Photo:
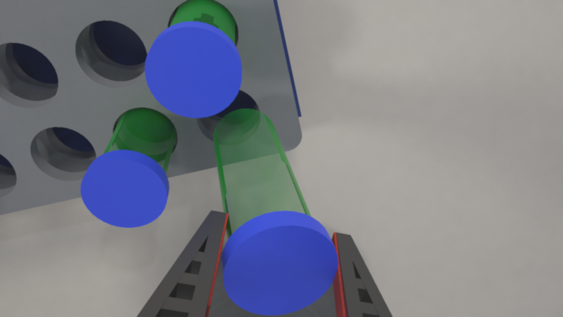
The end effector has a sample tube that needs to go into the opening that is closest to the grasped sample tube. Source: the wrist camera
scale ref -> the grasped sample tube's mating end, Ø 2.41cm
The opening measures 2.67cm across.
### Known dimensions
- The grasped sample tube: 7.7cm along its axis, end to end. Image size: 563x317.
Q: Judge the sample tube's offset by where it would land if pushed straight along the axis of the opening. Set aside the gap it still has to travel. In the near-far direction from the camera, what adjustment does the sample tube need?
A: Move it farther from the camera.
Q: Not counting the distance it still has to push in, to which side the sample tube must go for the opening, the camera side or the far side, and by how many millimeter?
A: To the far side, 0.9 mm.
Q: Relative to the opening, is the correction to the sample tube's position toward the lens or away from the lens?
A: Away from the lens
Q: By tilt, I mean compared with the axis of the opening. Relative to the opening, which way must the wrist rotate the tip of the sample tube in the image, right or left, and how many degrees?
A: Right, 6 degrees
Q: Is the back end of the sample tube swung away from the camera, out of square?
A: No
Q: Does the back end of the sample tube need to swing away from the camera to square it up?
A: Yes
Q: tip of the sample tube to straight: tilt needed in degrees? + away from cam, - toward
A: -2°
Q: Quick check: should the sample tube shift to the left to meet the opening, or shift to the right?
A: It should shift to the left.
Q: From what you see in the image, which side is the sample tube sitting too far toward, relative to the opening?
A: The right
